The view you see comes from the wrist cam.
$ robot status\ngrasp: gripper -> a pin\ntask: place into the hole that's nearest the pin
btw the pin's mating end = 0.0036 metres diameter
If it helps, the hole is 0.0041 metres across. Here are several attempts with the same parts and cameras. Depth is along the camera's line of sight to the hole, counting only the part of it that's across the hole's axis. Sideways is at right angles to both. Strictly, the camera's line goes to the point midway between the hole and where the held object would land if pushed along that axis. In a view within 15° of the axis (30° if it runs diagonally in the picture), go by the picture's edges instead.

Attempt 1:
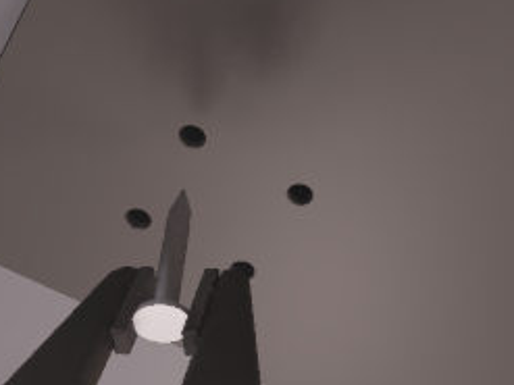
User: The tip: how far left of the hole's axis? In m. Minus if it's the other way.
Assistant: -0.002

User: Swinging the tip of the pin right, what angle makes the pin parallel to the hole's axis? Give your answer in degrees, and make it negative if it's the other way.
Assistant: 7

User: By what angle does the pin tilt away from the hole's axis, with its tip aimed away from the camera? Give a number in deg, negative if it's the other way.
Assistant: -5
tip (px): (183, 190)
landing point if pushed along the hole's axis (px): (195, 156)
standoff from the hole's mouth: 0.010 m

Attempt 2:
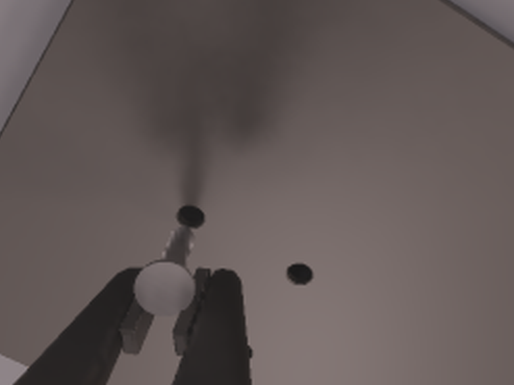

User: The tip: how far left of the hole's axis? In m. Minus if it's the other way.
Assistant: 0.000

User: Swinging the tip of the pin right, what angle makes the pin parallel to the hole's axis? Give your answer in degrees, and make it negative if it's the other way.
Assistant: 0

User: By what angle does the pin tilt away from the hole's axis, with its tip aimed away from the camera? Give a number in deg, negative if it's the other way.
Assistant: 16
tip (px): (186, 226)
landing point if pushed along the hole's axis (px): (187, 224)
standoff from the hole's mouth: 0.001 m

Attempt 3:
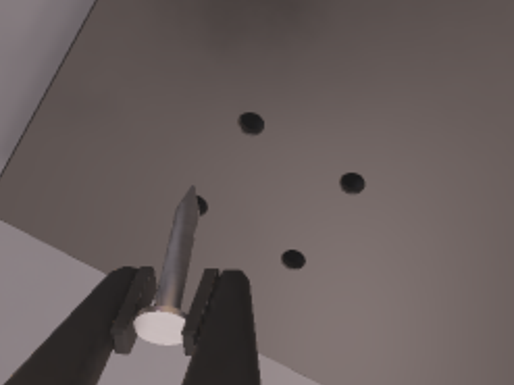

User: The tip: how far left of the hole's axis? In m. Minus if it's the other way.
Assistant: 0.005

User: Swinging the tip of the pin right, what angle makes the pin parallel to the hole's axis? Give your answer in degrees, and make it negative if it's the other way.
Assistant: 8

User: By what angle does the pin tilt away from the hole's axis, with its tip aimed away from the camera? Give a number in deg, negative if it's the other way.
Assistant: -13
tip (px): (193, 186)
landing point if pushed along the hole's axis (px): (216, 134)
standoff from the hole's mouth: 0.017 m

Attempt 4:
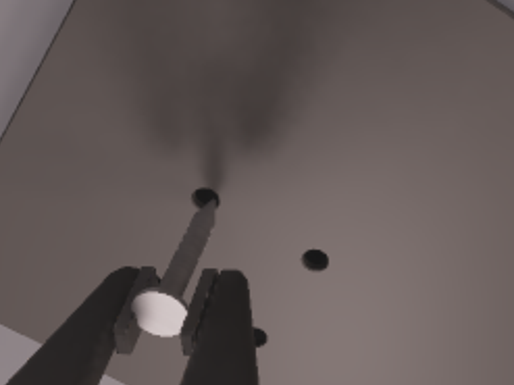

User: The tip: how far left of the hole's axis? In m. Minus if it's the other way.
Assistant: -0.001

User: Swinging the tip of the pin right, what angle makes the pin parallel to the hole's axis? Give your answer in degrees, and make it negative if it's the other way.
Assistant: -2

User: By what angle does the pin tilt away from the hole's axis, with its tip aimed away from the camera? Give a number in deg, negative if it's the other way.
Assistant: -4
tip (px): (213, 200)
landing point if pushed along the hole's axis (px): (213, 199)
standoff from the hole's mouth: 0.000 m
